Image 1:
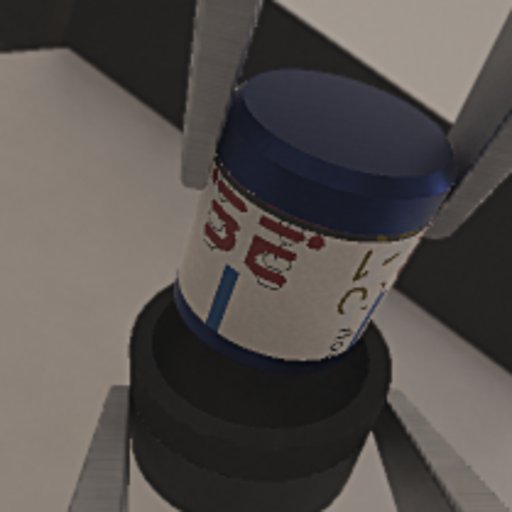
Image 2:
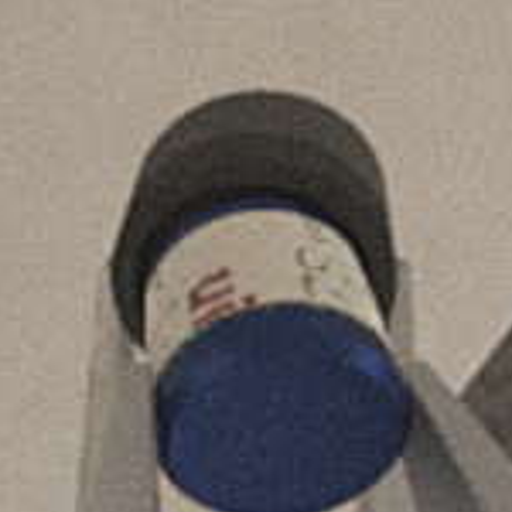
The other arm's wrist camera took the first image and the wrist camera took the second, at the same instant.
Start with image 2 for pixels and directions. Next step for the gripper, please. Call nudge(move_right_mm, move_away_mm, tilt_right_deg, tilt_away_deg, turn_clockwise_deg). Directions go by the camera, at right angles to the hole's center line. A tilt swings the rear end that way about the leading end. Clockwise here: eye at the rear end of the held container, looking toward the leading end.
nudge(-0.1, 3.6, -10, 0, 0)
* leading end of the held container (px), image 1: [261, 313]
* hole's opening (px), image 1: [258, 344]
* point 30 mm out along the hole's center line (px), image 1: [288, 202]
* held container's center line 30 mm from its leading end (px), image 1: [326, 166]
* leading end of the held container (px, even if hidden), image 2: [249, 287]
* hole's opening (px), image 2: [248, 290]
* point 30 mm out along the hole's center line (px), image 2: [237, 405]
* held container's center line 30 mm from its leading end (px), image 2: [275, 408]
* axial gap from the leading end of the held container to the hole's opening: 4.5 mm
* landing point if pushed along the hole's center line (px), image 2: [250, 272]
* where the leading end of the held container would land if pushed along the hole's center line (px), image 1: [258, 331]
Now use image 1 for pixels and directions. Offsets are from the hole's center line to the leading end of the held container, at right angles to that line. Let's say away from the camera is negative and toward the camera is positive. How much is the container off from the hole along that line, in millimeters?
-3.6 mm
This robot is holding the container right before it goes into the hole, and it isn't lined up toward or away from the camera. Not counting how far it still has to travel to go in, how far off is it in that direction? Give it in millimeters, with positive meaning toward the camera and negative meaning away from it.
-3.6 mm
